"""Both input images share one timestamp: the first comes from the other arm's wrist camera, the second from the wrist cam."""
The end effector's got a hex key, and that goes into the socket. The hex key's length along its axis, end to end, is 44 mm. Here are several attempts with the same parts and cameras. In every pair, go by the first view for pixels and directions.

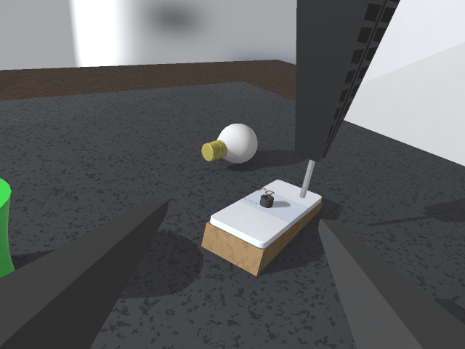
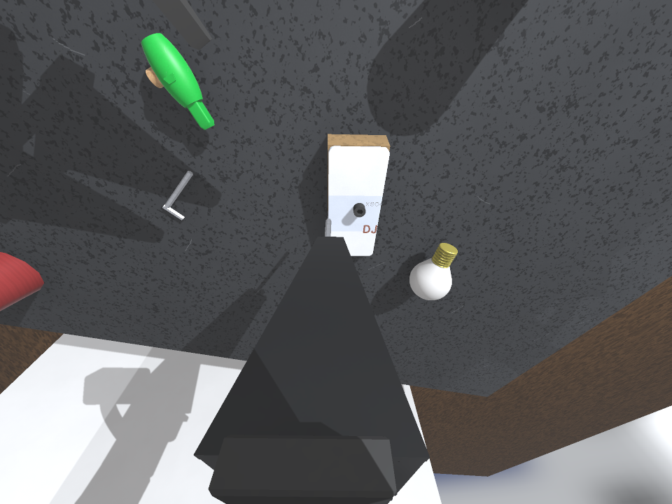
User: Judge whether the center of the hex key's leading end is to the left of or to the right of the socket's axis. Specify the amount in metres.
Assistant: right, 0.0230 m
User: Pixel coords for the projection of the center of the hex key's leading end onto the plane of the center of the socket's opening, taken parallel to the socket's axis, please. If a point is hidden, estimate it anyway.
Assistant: (299, 209)
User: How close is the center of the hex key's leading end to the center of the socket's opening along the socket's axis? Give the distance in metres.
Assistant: 0.0094 m

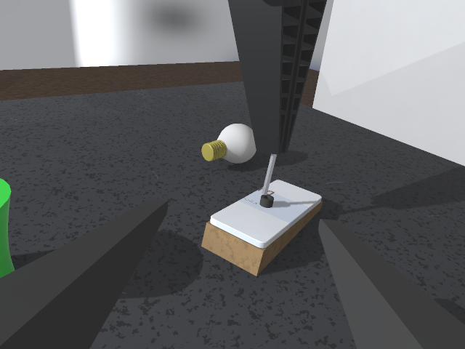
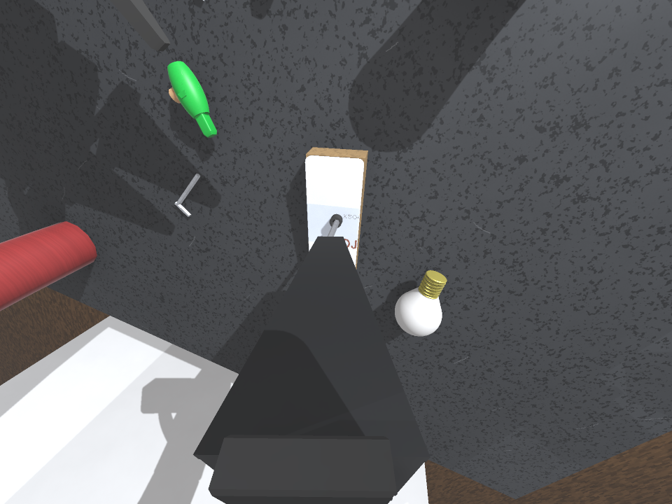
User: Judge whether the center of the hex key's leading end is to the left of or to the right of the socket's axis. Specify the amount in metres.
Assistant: left, 0.0027 m
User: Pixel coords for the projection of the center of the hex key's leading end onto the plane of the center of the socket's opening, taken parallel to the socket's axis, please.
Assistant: (263, 197)
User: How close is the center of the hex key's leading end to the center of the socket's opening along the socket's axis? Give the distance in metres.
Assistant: 0.0032 m

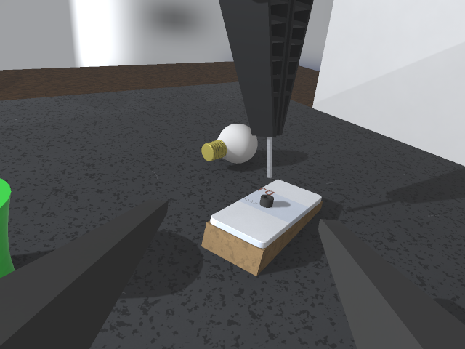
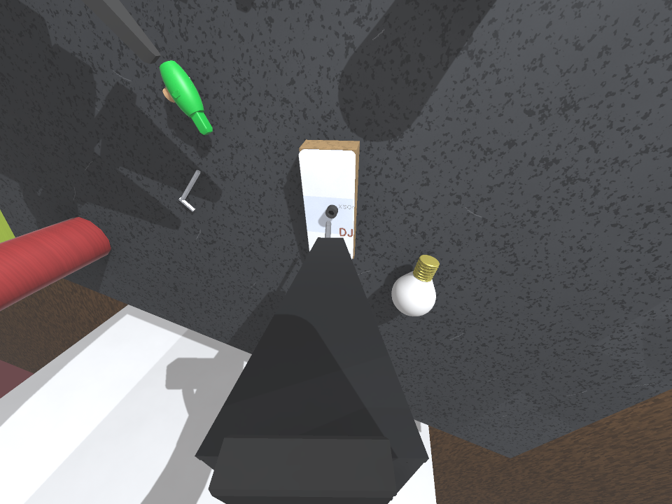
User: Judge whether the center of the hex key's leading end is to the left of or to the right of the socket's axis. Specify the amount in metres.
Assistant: left, 0.0015 m
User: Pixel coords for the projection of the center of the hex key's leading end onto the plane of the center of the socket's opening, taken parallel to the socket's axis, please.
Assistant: (265, 196)
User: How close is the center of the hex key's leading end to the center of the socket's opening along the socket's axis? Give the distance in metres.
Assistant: 0.0149 m
